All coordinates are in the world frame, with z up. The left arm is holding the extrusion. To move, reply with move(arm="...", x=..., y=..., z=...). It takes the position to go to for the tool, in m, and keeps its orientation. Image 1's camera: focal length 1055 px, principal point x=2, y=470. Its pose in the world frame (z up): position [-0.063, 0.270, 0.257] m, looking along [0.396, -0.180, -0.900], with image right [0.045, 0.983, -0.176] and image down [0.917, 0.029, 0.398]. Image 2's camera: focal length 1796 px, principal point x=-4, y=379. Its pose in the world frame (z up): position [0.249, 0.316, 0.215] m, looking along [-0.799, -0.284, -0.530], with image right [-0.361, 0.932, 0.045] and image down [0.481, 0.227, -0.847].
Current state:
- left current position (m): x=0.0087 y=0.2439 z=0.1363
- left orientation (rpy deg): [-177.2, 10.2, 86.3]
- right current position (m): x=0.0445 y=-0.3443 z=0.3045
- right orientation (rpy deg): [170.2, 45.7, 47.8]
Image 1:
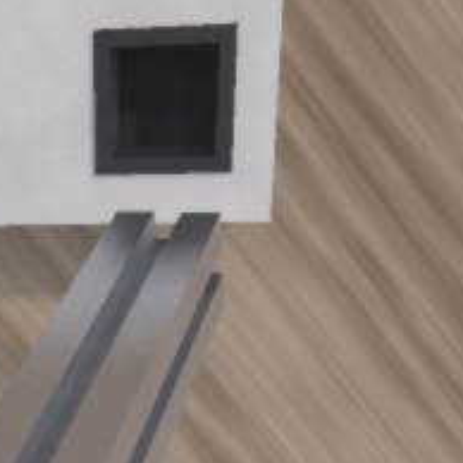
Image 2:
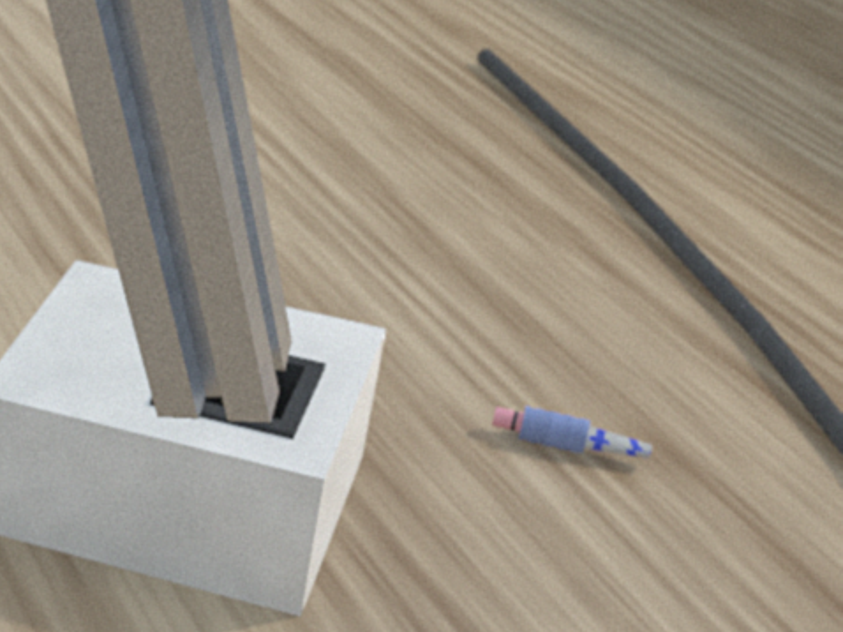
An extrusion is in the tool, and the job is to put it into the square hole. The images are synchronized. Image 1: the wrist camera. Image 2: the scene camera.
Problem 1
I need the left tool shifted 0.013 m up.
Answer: move(arm="left", x=0.0087, y=0.2439, z=0.1493)
